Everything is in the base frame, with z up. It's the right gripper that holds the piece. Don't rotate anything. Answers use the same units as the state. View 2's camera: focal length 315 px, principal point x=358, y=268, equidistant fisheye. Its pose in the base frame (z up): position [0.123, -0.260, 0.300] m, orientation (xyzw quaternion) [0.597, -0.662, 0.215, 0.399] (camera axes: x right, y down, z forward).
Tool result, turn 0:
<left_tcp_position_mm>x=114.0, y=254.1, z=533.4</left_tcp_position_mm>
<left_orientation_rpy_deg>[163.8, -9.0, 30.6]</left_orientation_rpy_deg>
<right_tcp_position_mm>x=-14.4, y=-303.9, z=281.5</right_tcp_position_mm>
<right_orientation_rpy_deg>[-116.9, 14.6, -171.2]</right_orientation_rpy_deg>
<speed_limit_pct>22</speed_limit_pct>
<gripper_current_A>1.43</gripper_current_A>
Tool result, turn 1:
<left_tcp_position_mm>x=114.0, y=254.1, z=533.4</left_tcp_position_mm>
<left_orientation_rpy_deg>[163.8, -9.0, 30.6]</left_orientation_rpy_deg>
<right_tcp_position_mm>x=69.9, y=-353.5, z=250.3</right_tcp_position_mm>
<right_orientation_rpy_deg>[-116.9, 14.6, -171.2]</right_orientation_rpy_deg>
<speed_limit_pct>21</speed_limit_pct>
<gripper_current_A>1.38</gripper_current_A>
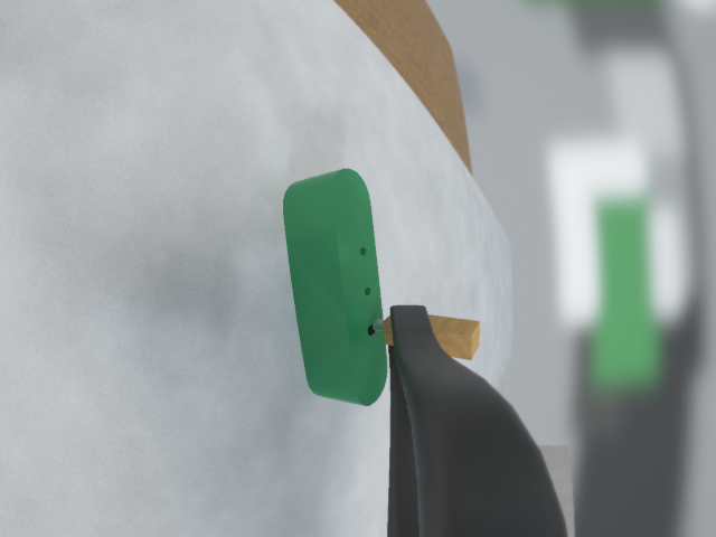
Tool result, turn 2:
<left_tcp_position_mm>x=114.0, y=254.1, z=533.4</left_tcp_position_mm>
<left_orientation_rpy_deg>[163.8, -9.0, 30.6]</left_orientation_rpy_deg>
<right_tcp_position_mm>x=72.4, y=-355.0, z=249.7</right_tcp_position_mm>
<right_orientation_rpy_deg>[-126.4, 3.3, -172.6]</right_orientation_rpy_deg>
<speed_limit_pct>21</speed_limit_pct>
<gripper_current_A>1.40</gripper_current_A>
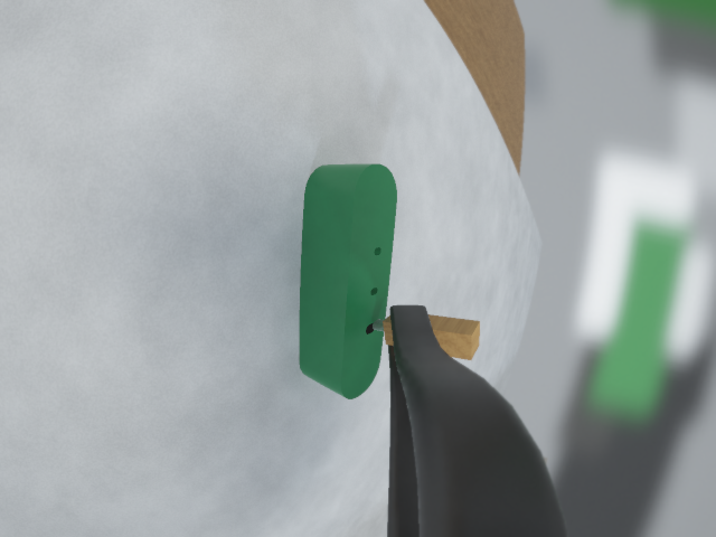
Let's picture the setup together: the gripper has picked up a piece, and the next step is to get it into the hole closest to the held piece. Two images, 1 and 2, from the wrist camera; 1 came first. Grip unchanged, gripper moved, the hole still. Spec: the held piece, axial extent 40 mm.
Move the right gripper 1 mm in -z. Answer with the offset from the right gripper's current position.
x=0.0, y=0.0, z=-1.0
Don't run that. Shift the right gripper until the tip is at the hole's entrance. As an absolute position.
x=70.8, y=-353.2, z=248.5
